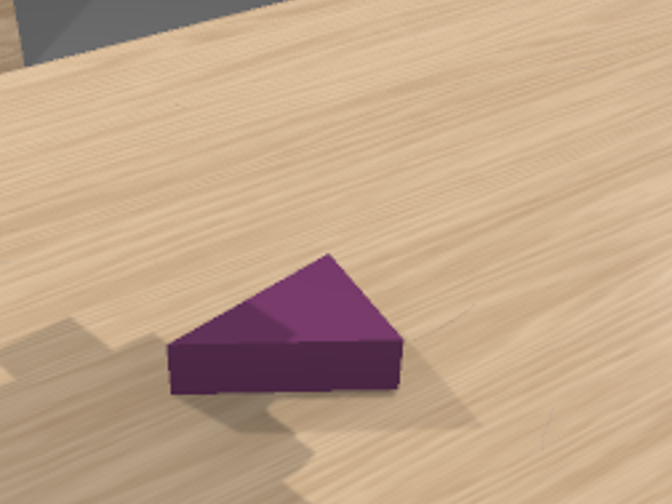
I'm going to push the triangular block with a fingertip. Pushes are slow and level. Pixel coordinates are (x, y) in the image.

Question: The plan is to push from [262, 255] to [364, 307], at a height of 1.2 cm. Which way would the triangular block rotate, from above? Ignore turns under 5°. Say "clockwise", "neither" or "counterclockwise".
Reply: clockwise
